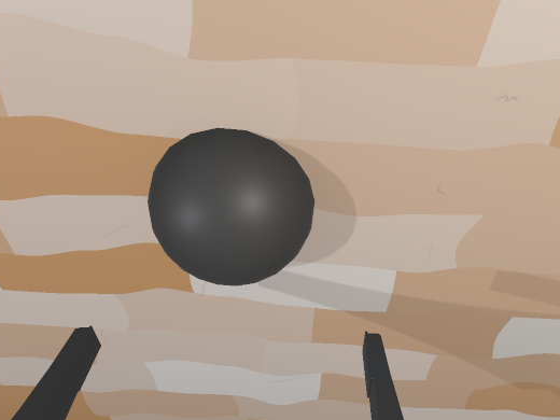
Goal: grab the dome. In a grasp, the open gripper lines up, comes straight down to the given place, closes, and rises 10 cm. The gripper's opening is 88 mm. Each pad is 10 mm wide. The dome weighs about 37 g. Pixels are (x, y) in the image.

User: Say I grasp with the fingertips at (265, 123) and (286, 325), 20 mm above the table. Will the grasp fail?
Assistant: Yes.
